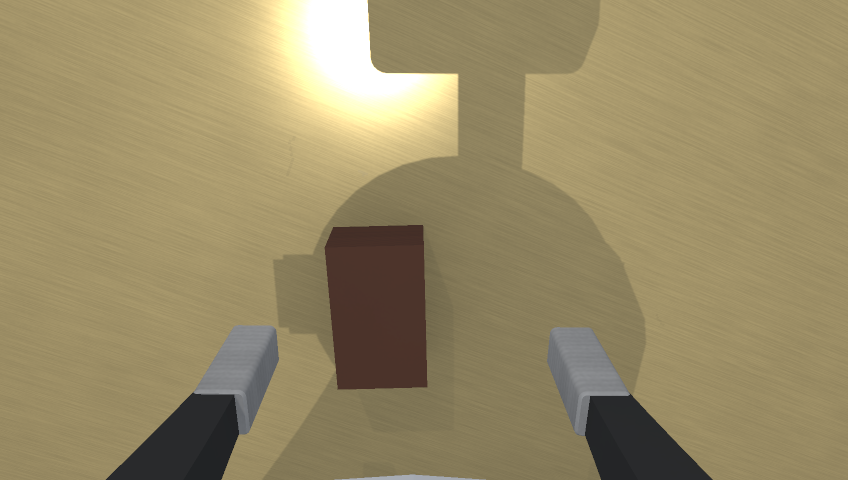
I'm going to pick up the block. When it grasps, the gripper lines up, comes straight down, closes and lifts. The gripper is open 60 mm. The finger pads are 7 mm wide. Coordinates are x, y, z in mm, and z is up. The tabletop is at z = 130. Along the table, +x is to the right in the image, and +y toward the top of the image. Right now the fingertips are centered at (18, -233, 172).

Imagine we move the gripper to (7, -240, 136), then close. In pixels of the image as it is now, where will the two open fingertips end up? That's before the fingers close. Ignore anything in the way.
(271, 297) and (480, 299)

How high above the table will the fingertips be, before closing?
6 mm

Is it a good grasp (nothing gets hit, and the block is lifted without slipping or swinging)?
Yes.
